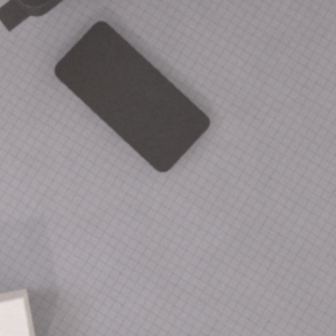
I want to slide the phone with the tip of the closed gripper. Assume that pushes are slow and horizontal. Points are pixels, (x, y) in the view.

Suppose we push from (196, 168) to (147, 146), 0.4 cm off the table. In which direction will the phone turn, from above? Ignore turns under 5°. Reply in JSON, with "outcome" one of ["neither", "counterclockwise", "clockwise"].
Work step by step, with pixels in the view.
In the view, it goes mostly left.
The center of mass is at (131, 96).
The push's line passes below the center of mass.
Pushing left, below the center of mass, turns it clockwise.
Answer: {"outcome": "clockwise"}
